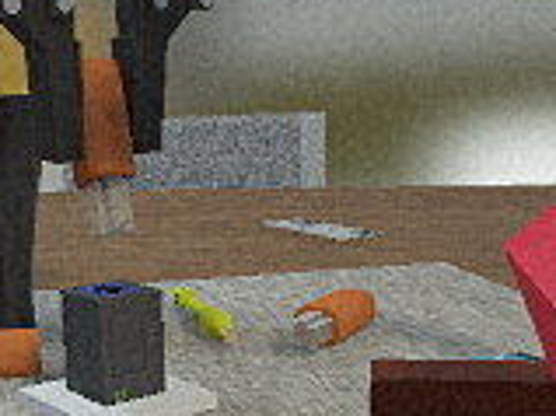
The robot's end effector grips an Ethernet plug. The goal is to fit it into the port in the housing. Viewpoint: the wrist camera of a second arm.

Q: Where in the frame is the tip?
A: (113, 235)
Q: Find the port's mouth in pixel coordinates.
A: (110, 289)
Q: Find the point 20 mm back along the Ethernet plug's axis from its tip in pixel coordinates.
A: (102, 165)
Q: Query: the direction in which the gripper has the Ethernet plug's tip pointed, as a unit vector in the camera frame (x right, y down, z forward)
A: [0.15, 0.99, -0.03]
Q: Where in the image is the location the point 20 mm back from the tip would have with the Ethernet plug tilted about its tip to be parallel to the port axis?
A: (110, 161)
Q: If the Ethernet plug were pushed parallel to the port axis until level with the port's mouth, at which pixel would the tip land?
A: (116, 289)
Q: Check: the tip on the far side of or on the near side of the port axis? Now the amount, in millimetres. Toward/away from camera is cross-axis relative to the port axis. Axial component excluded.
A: Hard to tell from this view: somewhere between 4.0 mm to the near side and 16.0 mm to the far side. A closer look or another angle would help.
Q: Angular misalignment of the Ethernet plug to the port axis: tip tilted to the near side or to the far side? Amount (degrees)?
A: Near side, 19.2°
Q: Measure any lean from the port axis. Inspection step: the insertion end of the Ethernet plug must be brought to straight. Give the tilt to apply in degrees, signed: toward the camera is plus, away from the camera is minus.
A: -19.2°
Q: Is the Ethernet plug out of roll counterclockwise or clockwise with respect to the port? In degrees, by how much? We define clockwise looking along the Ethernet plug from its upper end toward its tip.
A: Hard to tell from this view: probably between 24.0° clockwise and 15.0° counterclockwise. I'd look again from closer, or from another side.
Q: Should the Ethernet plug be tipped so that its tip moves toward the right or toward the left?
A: Its tip should move toward the left.
